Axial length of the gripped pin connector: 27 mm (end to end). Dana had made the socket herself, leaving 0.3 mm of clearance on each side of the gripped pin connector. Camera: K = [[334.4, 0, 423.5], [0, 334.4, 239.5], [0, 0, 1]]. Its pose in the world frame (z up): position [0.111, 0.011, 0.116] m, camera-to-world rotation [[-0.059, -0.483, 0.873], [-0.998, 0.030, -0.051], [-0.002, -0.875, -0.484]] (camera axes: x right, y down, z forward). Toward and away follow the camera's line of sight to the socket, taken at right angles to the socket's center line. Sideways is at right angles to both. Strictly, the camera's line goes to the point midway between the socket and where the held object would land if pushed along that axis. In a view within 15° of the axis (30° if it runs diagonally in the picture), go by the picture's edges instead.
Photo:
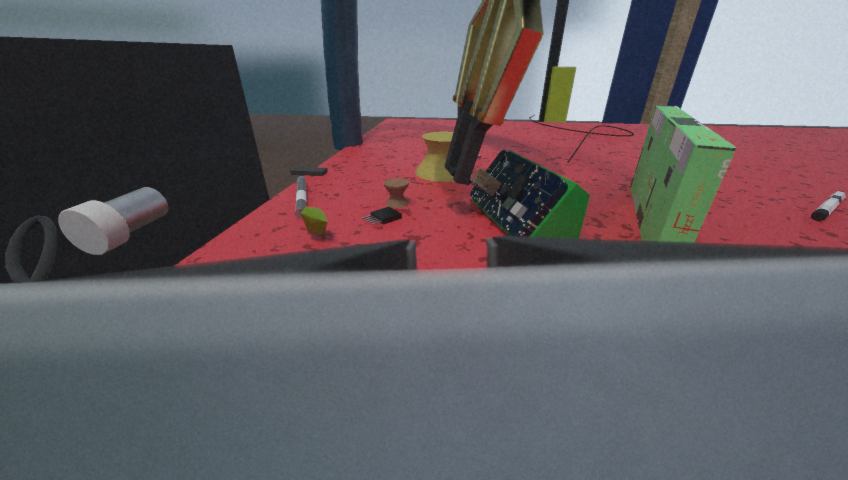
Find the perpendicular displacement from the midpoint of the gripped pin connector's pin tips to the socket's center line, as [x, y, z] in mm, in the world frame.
[0.5, -3.8, 5.3]

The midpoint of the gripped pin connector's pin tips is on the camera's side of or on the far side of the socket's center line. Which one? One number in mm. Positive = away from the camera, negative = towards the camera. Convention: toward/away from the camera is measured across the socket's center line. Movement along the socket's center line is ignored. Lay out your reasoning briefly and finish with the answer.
Leading end at (474, 183), socket at (481, 178)
Gap along the axis ≈ 2.7 mm
Pushed straight in, it lands at (476, 185)
Its miss has a component of 0.3 px away from the camera
Scale that way ≈ 0.63 px/mm
Offset = 0.3 / 0.63 = 0.5 mm
Answer: 0.5

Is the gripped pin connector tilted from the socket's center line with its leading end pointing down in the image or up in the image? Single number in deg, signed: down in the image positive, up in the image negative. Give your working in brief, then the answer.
Leading end at (474, 183)
20 mm back along its center line: (456, 172)
If it were straight, that would be at (456, 171)
The difference has a component of 1.3 px down in the image
At about 1.29 px/mm, that's 1.3 / 1.29 = 1.0 mm
Its tail end leans asin(1.0 / 20) = 3° that way, so its leading end points up in the image
Answer: -3

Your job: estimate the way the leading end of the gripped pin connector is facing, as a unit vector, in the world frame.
[0.17, -0.82, -0.55]

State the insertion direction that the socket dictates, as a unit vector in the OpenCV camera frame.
[0.78, 0.41, 0.47]

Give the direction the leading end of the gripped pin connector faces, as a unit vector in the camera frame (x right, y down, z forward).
[0.81, 0.37, 0.46]

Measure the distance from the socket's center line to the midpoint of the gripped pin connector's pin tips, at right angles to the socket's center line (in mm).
6.5
